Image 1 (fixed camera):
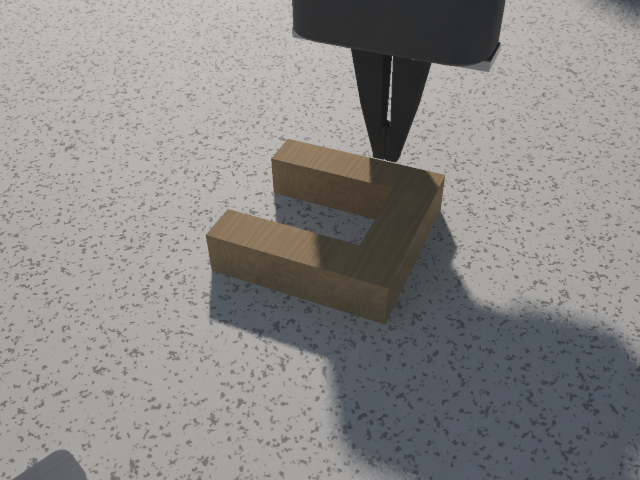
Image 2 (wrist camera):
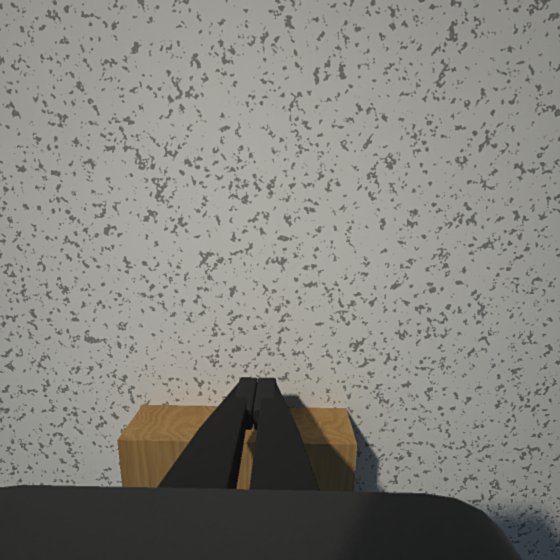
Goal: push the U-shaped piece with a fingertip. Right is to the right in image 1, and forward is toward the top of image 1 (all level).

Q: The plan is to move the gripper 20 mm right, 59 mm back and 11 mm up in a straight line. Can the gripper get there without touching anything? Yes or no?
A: No
